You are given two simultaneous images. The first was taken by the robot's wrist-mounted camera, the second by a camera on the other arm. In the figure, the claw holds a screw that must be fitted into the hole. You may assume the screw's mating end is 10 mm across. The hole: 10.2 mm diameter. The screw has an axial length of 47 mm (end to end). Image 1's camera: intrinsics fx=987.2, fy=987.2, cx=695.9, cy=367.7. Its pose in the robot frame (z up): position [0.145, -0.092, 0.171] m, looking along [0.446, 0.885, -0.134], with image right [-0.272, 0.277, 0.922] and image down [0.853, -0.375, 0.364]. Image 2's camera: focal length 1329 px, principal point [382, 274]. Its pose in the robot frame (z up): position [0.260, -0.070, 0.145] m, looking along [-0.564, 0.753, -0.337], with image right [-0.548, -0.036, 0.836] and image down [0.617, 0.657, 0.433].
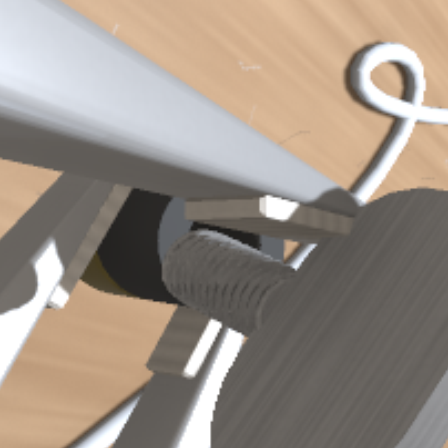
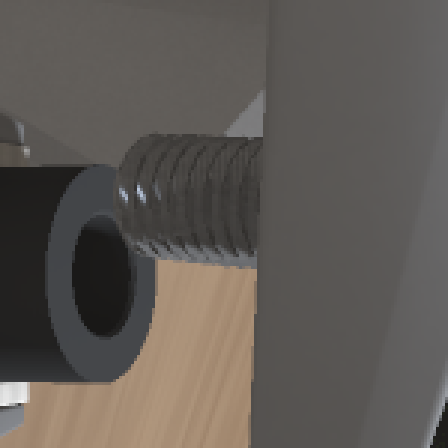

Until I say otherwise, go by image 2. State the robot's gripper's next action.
Swing the screw's tail end 4° toward the top of the picture and 11° to the far side, pivoting on its tip. Shift the screw 6 mm toward the bottom of the picture and 6 mm to the far side. Then guide it straight in.
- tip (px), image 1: [198, 266]
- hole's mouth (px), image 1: [225, 243]
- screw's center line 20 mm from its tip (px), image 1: [294, 314]
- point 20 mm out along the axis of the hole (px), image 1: [320, 254]
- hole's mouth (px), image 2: [105, 274]
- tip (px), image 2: [151, 196]
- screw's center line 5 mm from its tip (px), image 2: [203, 199]
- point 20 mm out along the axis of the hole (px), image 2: [326, 274]
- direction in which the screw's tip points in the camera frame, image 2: [-0.87, -0.08, 0.48]
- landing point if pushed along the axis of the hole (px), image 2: [64, 197]
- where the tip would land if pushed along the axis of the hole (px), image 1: [163, 261]
